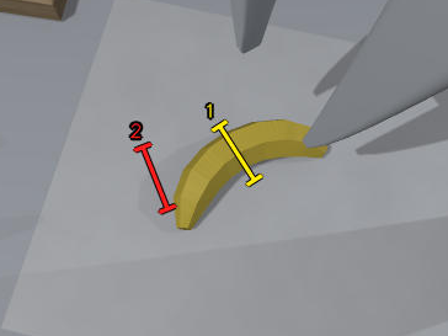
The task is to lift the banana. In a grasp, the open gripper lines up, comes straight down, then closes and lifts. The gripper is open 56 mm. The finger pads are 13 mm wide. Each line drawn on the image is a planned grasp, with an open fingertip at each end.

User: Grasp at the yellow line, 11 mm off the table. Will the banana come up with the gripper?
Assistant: Yes.
